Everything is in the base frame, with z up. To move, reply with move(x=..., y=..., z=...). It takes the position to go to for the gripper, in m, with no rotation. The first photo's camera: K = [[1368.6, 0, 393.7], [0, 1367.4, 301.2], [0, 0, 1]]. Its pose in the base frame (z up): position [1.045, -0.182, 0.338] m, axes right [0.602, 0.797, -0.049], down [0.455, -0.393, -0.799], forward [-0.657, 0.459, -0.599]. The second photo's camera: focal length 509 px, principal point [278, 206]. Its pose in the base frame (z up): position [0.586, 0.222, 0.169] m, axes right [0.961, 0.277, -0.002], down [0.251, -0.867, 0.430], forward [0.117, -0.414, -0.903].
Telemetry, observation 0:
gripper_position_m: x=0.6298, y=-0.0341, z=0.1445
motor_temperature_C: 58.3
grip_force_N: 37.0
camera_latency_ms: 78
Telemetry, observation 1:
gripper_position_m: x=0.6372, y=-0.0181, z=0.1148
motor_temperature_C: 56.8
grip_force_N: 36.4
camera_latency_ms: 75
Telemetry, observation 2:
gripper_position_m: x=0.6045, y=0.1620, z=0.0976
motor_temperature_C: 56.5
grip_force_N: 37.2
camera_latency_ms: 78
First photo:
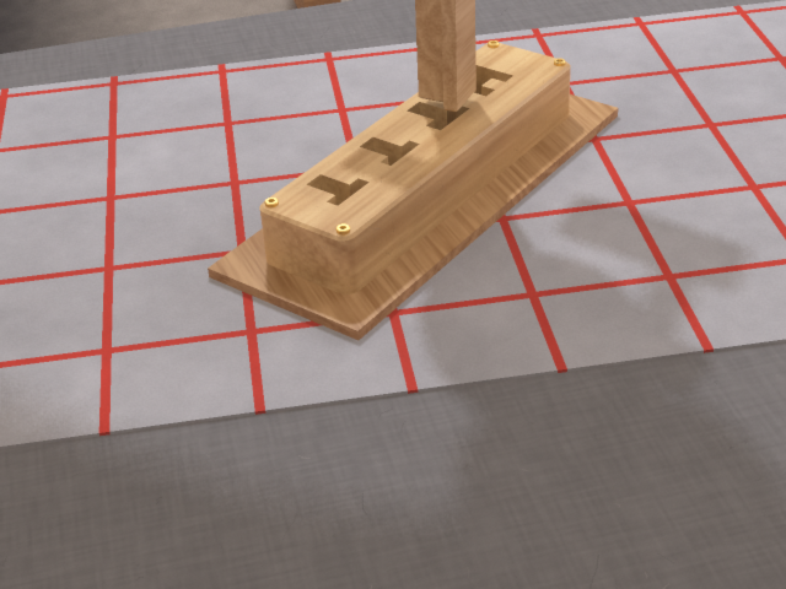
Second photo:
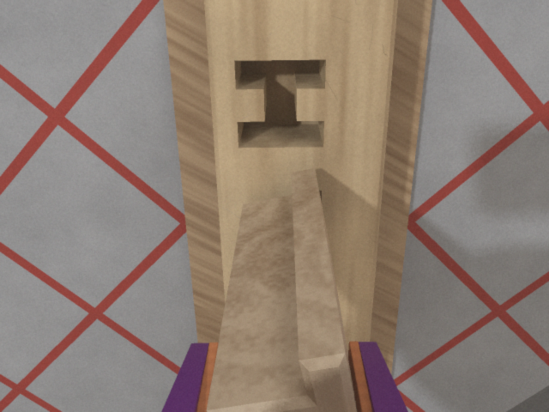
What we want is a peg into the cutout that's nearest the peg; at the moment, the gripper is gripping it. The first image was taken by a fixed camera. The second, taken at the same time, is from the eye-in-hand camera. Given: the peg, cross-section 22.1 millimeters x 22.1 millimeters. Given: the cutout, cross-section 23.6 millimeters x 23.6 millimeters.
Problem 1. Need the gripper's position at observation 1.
x=0.6372, y=-0.0181, z=0.1148
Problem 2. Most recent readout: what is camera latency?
78 ms
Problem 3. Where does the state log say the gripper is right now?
x=0.6045, y=0.1620, z=0.0976
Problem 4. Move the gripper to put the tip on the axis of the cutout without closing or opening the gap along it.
move(x=0.6061, y=0.1544, z=0.0976)
